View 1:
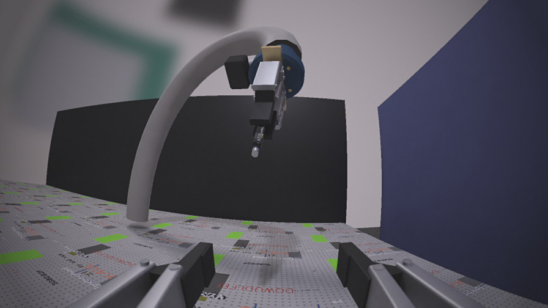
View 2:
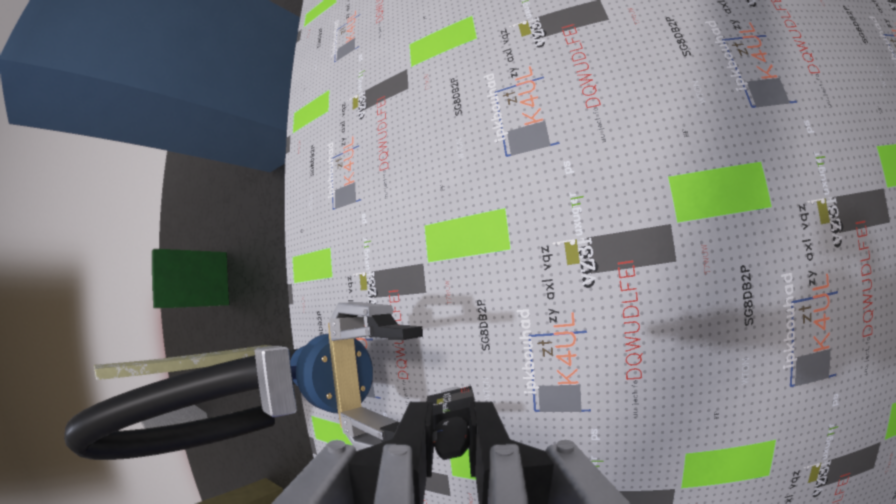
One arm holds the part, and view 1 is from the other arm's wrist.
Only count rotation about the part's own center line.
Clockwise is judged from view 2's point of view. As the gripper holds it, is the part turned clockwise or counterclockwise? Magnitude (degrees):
15 deg counterclockwise
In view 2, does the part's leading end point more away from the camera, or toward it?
away
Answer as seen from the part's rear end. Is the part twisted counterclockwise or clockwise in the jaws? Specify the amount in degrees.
15 deg counterclockwise
